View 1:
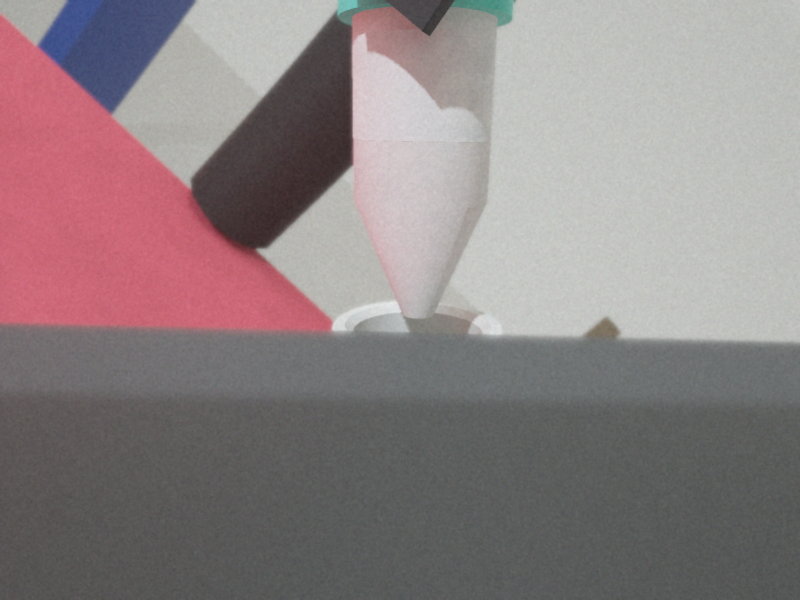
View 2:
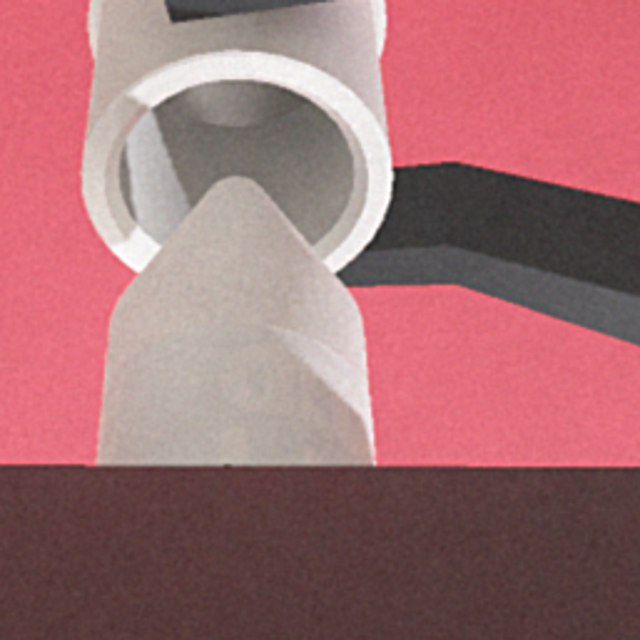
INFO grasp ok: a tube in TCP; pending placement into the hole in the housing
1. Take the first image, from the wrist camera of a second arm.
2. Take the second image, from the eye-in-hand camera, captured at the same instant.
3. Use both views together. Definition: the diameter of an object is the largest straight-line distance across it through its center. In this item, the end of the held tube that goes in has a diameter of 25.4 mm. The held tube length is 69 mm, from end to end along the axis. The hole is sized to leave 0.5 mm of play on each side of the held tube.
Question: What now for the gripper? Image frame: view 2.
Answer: It's lined up and straight, so guide it straight in.
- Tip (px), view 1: [418, 313]
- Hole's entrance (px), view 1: [417, 324]
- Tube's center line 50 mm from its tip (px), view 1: [424, 45]
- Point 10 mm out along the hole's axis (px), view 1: [418, 276]
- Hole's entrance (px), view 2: [236, 187]
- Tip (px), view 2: [236, 199]
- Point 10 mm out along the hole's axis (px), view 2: [236, 245]
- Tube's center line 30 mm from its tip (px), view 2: [235, 392]
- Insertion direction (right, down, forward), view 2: [0.02, -0.72, 0.69]
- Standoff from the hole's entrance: 2.2 mm
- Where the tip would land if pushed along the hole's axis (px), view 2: [236, 187]
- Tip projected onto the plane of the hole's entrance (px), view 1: [417, 324]
